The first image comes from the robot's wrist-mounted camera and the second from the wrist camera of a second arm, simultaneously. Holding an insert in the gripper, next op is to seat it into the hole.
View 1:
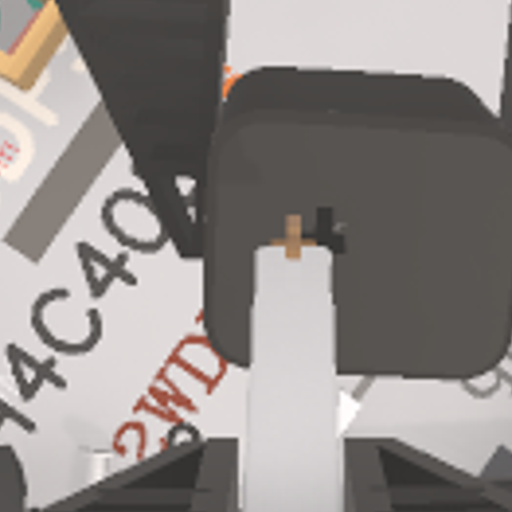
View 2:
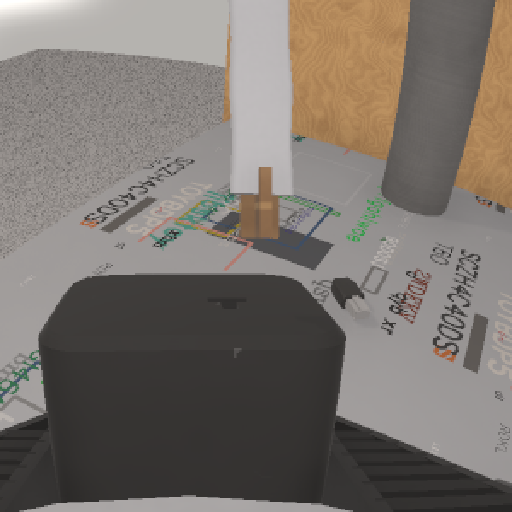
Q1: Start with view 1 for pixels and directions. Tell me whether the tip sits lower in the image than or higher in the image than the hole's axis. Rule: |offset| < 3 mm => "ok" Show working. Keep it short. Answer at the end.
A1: Tip at (293, 235), hole at (324, 230)
Gap along the axis ≈ 8.6 mm
Pushed straight in, it lands at (293, 214)
Its miss has a component of 15.6 px up in the image
Scale that way ≈ 8.85 px/mm
Offset = 15.6 / 8.85 = 1.8 mm
Final answer: ok
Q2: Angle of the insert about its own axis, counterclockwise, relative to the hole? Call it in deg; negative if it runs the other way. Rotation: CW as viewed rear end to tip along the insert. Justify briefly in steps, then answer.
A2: Across its tip, its midline runs from (271, 235) to (315, 235)
Matched to the hole, that would run from (271, 233) to (315, 236)
So it's rolled about 3° counterclockwise
Final answer: 3
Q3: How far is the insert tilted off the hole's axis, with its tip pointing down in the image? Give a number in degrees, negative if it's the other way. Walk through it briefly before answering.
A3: Tip at (293, 235)
30 mm back along its center line: (292, 388)
If it were straight, that would be at (295, 334)
The difference has a component of 56.0 px down in the image
At about 11.59 px/mm, that's 56.0 / 11.59 = 4.8 mm
Its rear end leans asin(4.8 / 30) = 9° that way, so its tip points up in the image
Final answer: -9
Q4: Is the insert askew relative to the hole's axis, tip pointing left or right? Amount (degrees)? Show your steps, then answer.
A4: Tip at (293, 235)
30 mm back along its center line: (292, 388)
If it were straight, that would be at (295, 334)
The difference has a component of 1.8 px left
At about 12.44 px/mm, that's 1.8 / 12.44 = 0.1 mm
Its rear end leans asin(0.1 / 30) = 0° that way
Final answer: 0°
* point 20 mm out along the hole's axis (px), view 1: (330, 285)
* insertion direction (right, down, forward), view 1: [0.01, -0.44, 0.90]
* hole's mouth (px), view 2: (228, 303)
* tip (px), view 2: (261, 238)
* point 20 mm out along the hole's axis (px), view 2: (232, 141)
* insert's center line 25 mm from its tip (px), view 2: (260, 38)
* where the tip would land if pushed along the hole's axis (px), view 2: (258, 307)
